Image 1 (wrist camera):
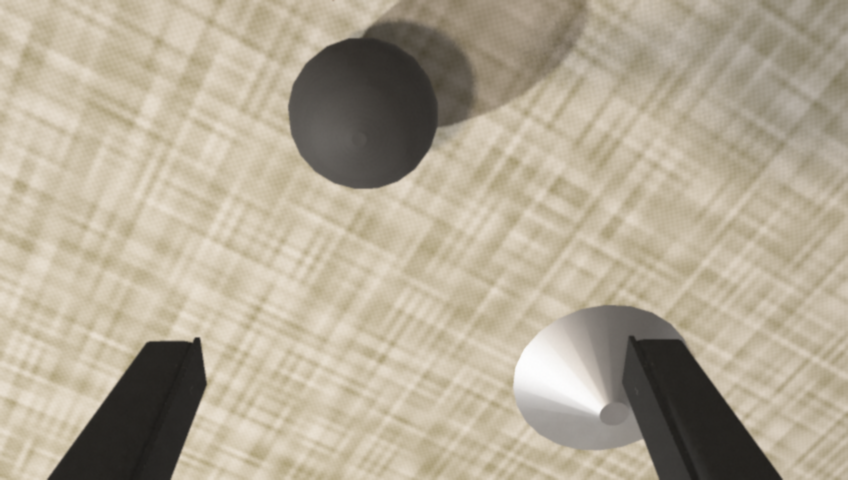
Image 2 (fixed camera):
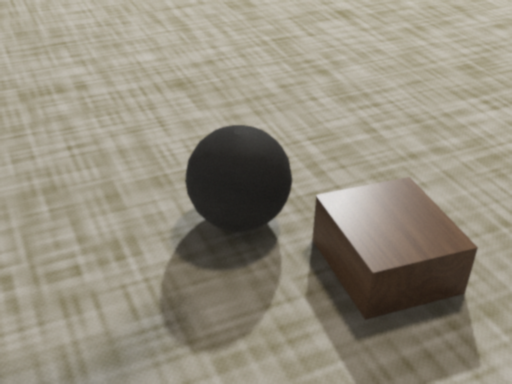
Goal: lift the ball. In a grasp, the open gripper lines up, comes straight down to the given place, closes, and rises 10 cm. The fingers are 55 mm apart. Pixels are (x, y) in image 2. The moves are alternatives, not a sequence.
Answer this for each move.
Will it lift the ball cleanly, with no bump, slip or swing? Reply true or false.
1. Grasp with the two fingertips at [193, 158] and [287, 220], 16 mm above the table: true
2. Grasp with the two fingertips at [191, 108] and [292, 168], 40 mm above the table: false
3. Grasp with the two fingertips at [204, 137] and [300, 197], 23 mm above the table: true
